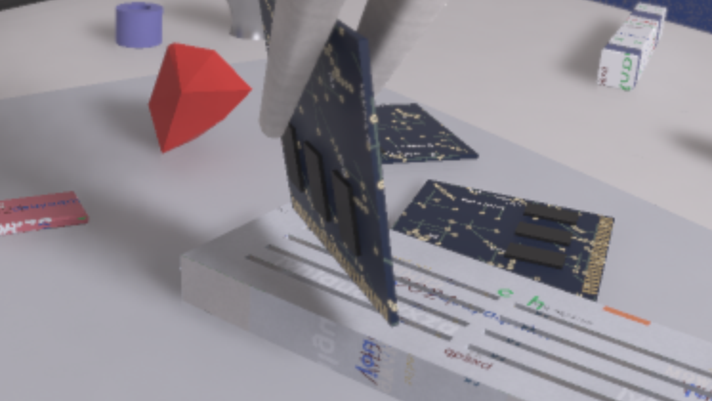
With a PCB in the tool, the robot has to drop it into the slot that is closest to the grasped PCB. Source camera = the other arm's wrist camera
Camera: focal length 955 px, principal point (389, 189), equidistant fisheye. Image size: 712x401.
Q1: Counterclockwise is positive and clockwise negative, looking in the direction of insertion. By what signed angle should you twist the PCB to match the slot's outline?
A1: +32°

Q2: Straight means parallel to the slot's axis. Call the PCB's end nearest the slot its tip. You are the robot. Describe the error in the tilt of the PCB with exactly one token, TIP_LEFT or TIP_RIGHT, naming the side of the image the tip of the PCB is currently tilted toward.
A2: TIP_RIGHT

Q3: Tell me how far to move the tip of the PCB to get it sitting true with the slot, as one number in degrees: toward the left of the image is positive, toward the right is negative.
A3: 11°

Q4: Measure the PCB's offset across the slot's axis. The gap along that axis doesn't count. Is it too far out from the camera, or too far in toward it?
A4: Too far out from the camera, 1.5 mm.

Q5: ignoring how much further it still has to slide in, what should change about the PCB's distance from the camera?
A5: make it closer

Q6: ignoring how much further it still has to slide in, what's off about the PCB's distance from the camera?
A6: it's too far

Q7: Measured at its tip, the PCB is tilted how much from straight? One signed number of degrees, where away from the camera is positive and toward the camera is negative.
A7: +7°

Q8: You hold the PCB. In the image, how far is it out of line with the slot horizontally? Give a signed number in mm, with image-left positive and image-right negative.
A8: +1.0 mm
